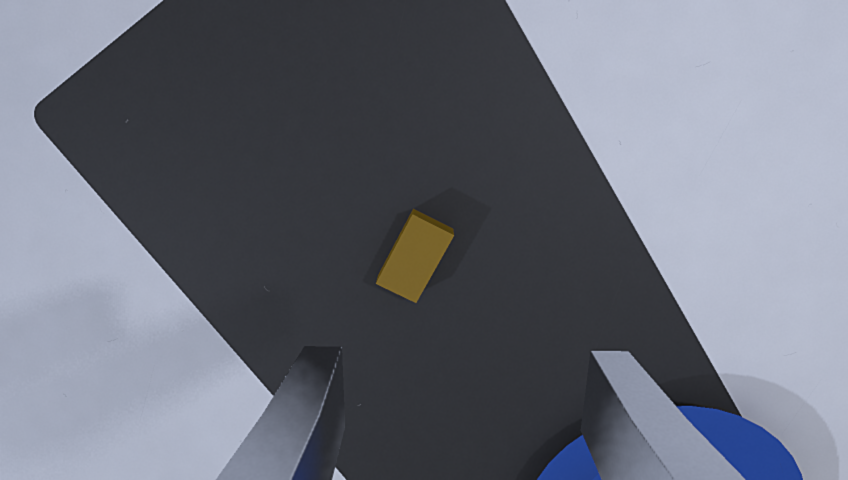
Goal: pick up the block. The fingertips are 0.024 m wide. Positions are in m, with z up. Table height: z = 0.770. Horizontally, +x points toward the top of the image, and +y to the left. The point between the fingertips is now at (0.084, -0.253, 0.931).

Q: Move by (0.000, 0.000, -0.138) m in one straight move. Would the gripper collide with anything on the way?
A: No

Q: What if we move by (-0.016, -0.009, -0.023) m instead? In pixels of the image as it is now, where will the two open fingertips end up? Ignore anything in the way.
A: (385, 391) and (587, 394)

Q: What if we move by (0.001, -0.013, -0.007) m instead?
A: (397, 369) and (628, 373)

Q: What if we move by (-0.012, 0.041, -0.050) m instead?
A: (254, 335) and (427, 337)

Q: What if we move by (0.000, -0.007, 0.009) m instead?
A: (366, 409) and (625, 414)

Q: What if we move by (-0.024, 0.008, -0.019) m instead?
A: (331, 419) and (532, 423)
